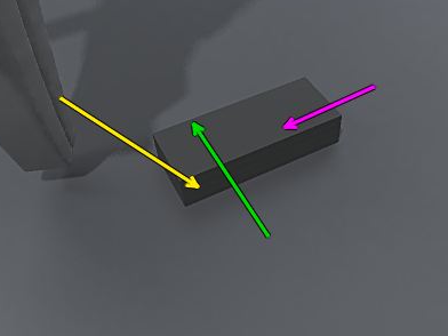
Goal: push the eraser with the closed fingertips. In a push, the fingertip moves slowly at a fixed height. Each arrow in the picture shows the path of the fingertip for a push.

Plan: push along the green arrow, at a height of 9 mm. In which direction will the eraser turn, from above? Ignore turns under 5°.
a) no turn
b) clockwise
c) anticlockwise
b
